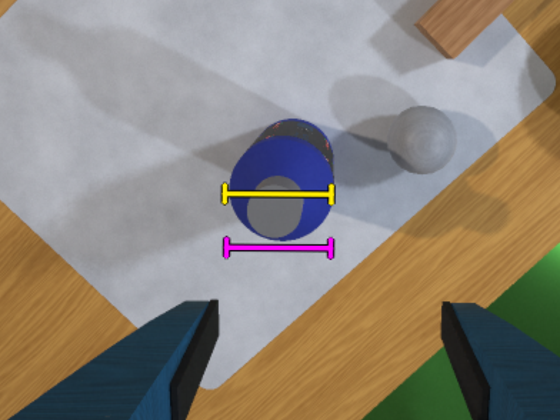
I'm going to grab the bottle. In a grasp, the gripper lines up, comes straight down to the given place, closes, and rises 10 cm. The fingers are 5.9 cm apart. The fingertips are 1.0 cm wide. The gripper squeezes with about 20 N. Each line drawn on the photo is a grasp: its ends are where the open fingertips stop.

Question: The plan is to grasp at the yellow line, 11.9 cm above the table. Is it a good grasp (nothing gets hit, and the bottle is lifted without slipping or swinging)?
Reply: Yes.
